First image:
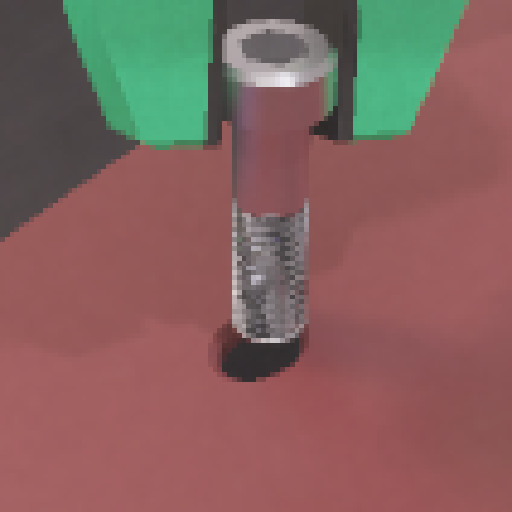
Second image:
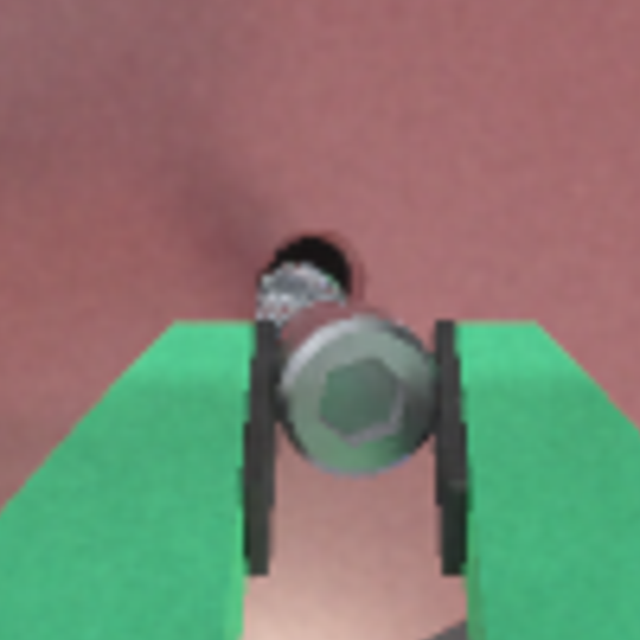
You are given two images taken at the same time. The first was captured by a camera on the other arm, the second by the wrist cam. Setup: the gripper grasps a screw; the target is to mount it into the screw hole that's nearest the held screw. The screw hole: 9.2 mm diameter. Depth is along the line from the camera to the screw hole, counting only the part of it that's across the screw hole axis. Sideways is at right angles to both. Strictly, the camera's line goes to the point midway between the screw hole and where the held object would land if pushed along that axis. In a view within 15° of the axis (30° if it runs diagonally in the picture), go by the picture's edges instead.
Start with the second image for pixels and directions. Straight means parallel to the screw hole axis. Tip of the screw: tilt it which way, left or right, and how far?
13° to the left
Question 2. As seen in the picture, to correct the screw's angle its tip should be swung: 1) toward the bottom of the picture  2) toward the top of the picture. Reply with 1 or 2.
2
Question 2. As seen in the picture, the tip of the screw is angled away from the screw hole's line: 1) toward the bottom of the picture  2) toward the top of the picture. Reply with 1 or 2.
1
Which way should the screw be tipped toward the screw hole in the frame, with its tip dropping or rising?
rising
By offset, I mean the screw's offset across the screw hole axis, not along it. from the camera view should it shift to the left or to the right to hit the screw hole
to the right
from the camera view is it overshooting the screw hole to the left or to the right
to the left
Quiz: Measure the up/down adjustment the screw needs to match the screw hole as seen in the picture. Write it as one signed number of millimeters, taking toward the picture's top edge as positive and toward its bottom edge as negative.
+1.1 mm
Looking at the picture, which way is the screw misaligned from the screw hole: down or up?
Down
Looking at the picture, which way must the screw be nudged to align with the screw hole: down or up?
Up
